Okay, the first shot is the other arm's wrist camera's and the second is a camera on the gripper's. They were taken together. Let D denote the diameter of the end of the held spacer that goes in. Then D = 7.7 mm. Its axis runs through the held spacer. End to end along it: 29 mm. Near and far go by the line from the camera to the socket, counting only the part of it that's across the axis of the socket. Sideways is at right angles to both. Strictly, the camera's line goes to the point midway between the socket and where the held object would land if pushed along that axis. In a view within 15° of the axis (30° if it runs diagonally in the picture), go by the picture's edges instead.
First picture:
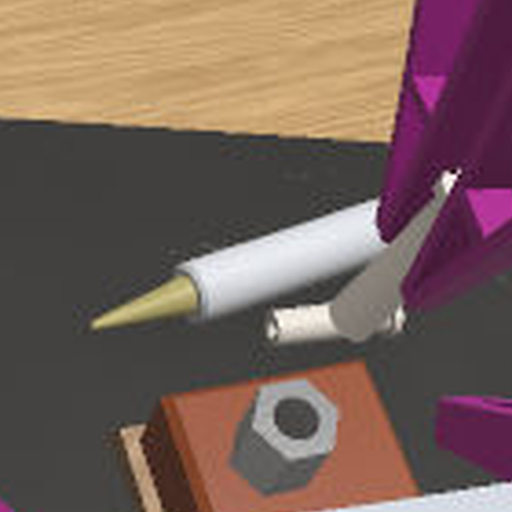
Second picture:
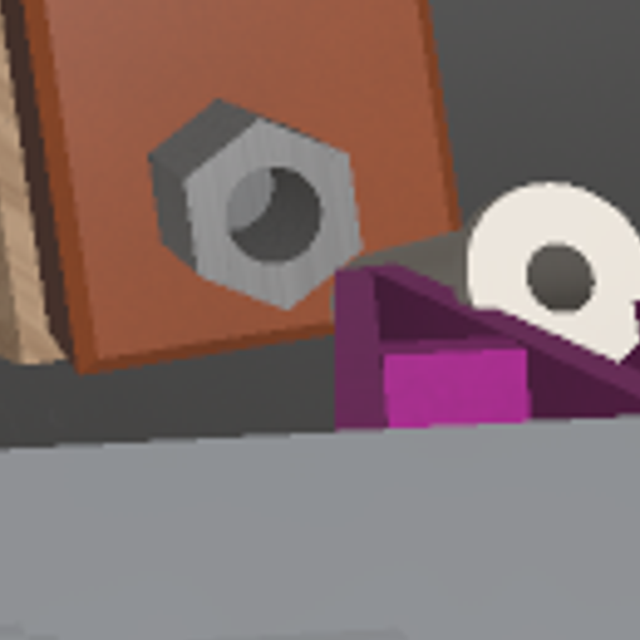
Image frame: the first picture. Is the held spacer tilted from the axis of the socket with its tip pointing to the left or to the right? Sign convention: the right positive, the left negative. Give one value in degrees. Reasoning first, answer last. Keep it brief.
Tip at (349, 320)
10 mm back along its center line: (389, 281)
If it were straight, that would be at (373, 280)
The difference has a component of 14.5 px to the right
At about 6.91 px/mm, that's 14.5 / 6.91 = 2.1 mm
Its rear end leans asin(2.1 / 10) = 12° that way, so its tip points to the left
Final answer: -12
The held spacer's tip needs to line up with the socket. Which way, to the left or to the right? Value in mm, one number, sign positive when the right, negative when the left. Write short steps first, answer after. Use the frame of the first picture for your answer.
Tip at (349, 320), socket at (296, 418)
Gap along the axis ≈ 28.1 mm
Pushed straight in, it lands at (290, 415)
Its miss has a component of 6.9 px to the left
Scale that way ≈ 5.96 px/mm
Offset = 6.9 / 5.96 = 1.2 mm
Final answer: 1.2
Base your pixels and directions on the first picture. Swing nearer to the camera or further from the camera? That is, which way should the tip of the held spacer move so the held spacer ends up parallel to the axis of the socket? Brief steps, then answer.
If it were straight, the held spacer would be seen about 41° from end-on
It's seen about 53° from end-on
Its rear end leans 53 - 41 = 12° further from the camera, so its tip points nearer to the camera
Final answer: Further
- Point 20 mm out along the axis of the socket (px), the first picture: (338, 352)
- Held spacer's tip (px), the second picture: (385, 308)
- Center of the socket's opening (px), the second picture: (273, 214)
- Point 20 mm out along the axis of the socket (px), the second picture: (353, 267)
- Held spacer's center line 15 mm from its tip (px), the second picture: (464, 294)
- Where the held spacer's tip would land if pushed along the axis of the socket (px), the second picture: (266, 227)
